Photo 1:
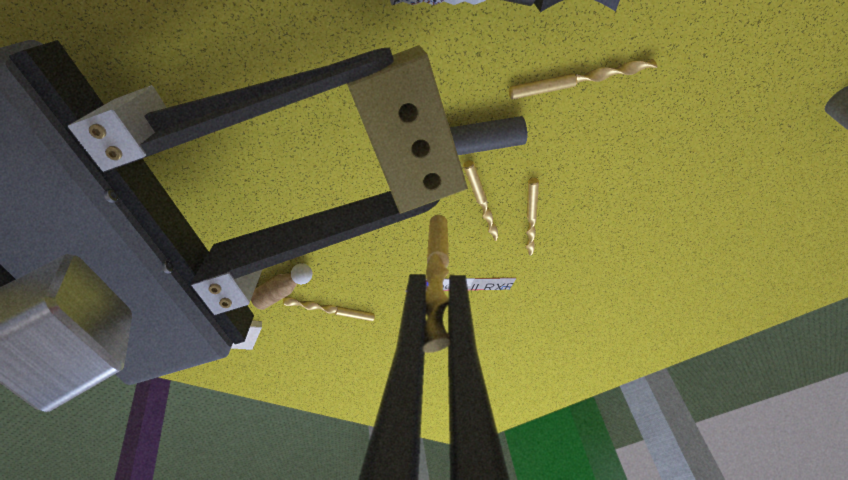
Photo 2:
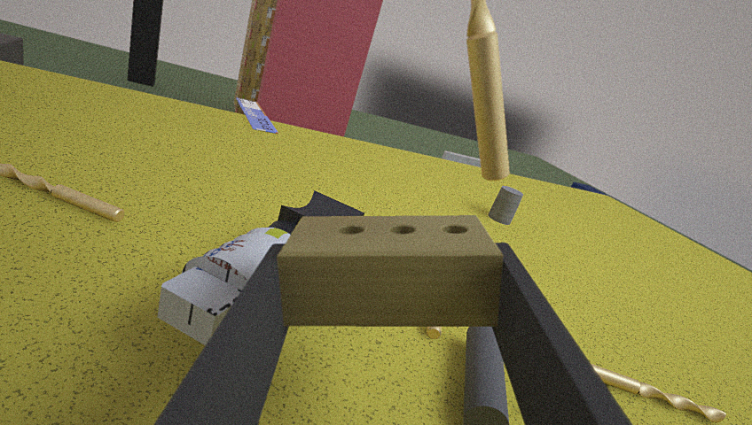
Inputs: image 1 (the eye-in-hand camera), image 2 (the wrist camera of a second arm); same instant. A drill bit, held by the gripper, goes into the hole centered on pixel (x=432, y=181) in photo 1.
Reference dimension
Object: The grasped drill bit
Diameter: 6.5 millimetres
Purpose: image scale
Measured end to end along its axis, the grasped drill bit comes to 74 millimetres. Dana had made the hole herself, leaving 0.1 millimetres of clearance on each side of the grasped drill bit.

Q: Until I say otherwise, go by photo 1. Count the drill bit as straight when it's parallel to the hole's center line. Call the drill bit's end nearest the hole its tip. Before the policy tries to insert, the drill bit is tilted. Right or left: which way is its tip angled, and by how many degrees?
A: Right, 7 degrees

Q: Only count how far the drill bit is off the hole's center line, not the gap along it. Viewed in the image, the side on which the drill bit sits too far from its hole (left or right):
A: Left

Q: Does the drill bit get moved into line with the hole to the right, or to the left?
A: right

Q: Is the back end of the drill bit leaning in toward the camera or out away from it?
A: toward

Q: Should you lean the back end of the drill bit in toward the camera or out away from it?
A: away

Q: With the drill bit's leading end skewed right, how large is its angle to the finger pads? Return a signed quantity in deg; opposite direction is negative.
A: 0

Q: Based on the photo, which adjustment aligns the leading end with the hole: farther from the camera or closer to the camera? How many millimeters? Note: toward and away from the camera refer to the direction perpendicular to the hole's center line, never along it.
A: closer, 9.0 mm

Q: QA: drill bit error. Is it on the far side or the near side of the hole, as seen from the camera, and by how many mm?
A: Far side, 9.0 mm
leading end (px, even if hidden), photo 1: [438, 222]
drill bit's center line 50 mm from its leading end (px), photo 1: [437, 290]
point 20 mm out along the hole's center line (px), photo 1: [441, 205]
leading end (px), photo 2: [495, 176]
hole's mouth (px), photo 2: [454, 228]
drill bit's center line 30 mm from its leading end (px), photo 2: [482, 49]
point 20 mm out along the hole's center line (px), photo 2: [457, 153]
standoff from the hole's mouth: 14.6 mm
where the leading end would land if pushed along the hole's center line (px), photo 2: [491, 232]
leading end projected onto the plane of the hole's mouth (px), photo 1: [431, 204]

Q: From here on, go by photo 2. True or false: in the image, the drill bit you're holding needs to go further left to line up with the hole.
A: True
